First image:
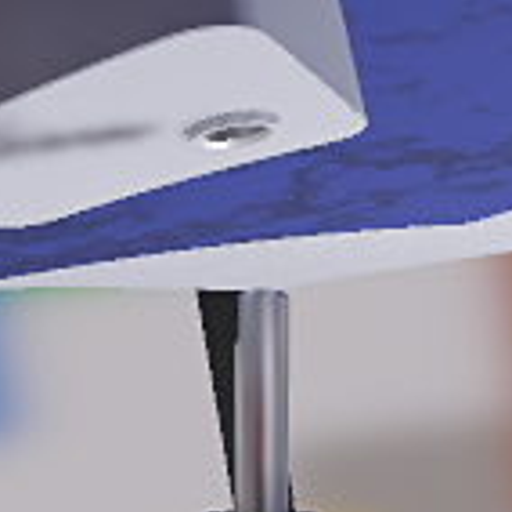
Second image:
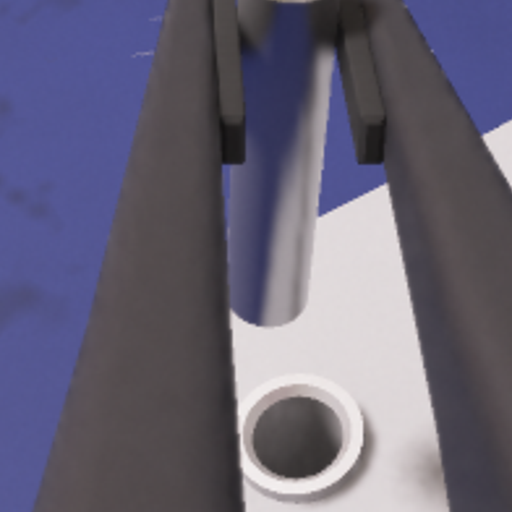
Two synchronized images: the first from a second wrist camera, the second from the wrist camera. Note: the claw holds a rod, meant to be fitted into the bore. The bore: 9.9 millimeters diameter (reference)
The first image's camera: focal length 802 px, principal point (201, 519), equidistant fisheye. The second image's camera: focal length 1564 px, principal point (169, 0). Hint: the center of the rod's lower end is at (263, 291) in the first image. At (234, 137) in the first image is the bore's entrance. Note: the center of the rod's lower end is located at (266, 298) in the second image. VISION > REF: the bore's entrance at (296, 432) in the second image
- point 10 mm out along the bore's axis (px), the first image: (246, 198)
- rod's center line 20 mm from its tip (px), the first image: (262, 421)
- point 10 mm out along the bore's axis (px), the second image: (285, 381)
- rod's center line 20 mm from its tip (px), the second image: (276, 167)
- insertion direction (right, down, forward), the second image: [0.17, 0.71, 0.68]
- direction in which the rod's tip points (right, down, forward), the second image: [0.00, 0.71, 0.70]
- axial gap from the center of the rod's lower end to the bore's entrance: 24.8 mm
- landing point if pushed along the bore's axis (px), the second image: (296, 431)
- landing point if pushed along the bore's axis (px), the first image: (234, 137)
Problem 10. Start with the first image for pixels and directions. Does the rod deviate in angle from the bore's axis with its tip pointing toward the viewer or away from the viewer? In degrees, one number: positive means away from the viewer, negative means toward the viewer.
2
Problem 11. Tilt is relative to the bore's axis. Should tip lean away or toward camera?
toward
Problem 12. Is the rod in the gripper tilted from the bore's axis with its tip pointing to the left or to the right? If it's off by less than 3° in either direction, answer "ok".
right
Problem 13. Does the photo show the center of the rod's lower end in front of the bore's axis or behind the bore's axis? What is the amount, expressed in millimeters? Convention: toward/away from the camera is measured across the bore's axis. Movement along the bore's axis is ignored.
behind, 0.1 mm
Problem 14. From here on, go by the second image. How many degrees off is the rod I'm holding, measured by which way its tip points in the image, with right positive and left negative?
-10°
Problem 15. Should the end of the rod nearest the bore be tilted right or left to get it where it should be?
right
